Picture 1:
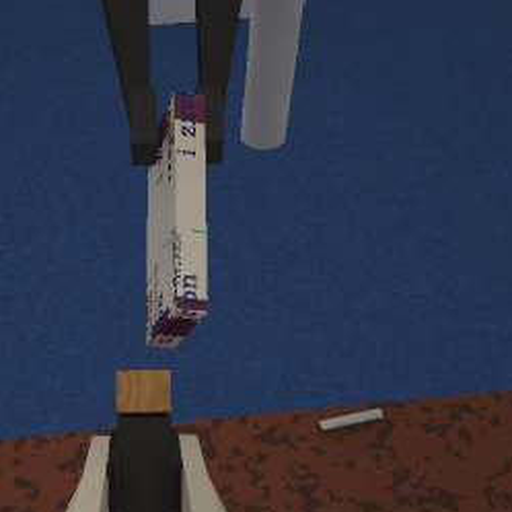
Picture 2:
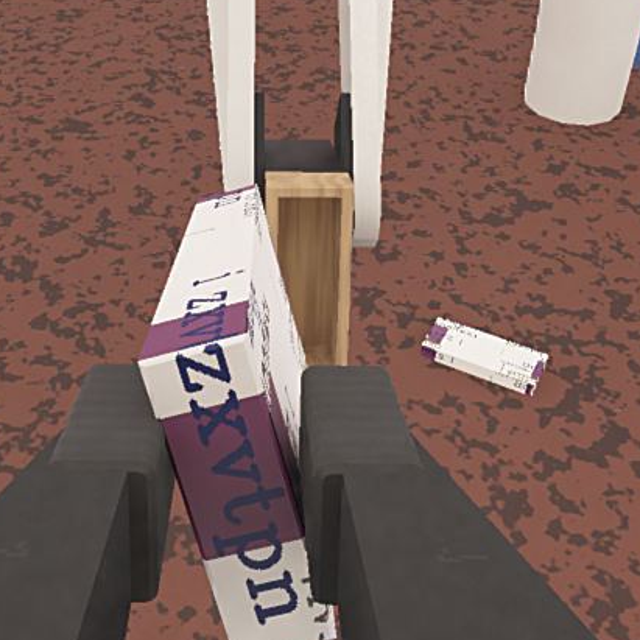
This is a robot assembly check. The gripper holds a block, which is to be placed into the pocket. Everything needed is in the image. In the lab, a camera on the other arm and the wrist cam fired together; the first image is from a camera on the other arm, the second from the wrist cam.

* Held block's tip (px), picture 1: (175, 330)
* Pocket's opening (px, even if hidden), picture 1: (143, 390)
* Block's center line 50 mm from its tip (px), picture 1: (174, 145)
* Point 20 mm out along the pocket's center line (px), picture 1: (142, 313)
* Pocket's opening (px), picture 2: (307, 283)
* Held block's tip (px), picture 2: (252, 280)
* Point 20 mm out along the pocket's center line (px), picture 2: (317, 333)
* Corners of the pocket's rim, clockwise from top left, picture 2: (278, 196), (342, 197), (335, 365), (275, 365)
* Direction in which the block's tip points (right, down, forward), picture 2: [0.04, -0.26, 0.97]
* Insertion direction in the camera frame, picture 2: [0.02, -0.28, 0.96]
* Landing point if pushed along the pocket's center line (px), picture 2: (252, 252)
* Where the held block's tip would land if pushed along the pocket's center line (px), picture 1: (176, 383)

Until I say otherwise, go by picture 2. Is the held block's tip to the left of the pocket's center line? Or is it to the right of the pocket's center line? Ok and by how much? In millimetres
Left, 7 mm

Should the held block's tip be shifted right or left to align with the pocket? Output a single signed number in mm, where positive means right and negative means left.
7

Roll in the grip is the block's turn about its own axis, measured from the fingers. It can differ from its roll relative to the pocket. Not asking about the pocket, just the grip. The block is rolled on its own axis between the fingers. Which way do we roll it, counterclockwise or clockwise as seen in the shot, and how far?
Clockwise, 16.0°

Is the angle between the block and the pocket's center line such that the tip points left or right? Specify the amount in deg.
Right, 0.9 deg

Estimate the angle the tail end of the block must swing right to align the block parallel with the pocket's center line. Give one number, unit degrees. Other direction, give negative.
0.9

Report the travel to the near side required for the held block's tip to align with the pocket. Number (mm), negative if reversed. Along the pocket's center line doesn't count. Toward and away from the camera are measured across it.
-5

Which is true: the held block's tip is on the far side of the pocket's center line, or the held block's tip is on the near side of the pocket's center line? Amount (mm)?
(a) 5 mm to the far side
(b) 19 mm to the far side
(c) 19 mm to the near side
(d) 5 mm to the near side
d

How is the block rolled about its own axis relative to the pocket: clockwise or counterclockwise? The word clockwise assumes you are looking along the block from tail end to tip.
Counterclockwise

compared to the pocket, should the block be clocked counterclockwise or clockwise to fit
clockwise

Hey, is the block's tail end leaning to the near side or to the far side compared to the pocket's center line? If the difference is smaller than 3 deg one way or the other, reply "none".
none
